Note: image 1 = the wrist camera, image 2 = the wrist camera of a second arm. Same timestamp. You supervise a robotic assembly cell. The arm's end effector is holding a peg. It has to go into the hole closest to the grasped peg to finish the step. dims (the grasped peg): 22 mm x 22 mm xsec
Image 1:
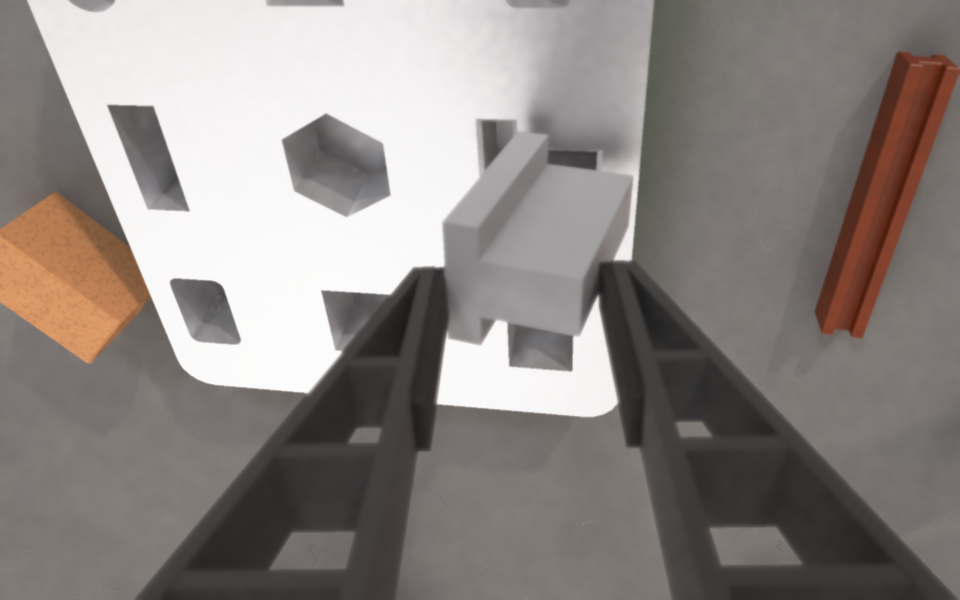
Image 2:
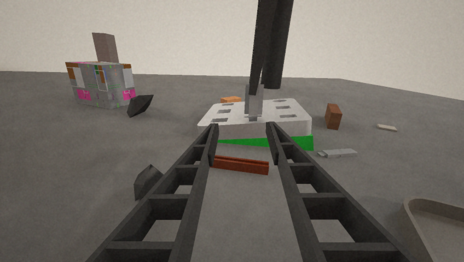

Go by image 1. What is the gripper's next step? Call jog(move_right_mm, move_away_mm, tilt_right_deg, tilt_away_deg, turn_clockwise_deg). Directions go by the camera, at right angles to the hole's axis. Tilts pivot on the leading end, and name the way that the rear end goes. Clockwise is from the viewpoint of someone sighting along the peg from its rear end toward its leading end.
jog(-7.1, 1.7, 12, 5, 0)
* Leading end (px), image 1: (573, 193)
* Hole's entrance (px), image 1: (539, 176)
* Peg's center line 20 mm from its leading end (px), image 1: (542, 243)
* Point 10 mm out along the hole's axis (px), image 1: (533, 204)
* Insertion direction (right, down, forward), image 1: [0.16, -0.65, 0.75]
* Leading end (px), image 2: (253, 114)
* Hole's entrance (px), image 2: (252, 118)
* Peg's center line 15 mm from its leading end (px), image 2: (253, 102)
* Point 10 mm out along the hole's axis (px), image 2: (252, 110)
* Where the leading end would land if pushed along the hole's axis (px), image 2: (253, 119)
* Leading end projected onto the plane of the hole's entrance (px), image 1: (576, 174)
